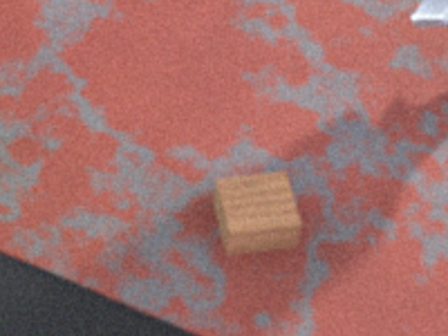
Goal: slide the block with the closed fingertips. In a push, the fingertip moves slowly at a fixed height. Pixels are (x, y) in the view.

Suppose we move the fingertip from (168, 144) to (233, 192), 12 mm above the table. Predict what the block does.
It slides, and turns counterclockwise by about 10° (seen from above).
